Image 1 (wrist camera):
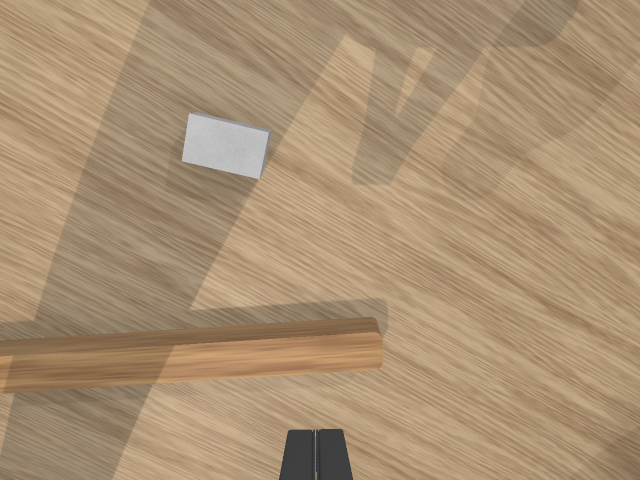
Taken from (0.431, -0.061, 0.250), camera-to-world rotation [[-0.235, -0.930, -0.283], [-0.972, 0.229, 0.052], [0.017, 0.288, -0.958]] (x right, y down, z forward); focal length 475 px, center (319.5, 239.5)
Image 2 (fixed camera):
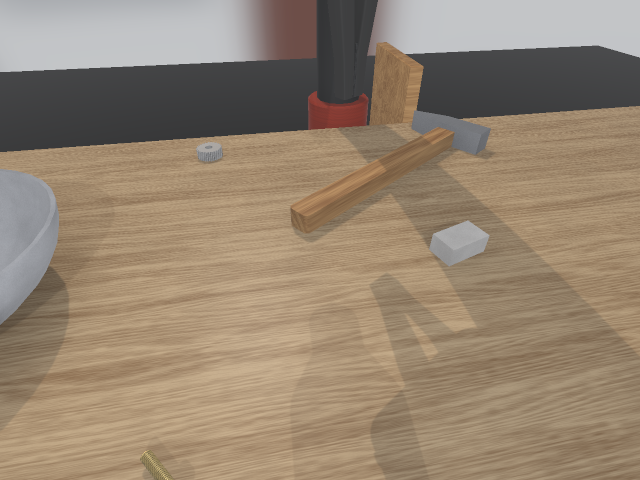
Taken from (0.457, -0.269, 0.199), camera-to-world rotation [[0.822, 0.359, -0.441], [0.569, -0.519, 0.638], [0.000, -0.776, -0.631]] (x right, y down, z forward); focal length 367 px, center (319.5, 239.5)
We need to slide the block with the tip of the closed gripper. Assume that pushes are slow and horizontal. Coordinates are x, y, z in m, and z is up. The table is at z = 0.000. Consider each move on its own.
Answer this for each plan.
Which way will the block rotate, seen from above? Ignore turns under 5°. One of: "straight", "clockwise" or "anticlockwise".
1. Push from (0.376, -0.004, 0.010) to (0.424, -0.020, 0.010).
anticlockwise
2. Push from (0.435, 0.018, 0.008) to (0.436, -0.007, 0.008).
clockwise
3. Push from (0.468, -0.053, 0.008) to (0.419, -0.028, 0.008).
clockwise
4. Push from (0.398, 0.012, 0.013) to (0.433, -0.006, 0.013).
clockwise
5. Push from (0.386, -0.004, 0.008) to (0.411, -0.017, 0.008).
anticlockwise
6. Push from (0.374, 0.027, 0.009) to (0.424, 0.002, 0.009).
clockwise
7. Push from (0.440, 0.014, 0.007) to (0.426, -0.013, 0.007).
clockwise
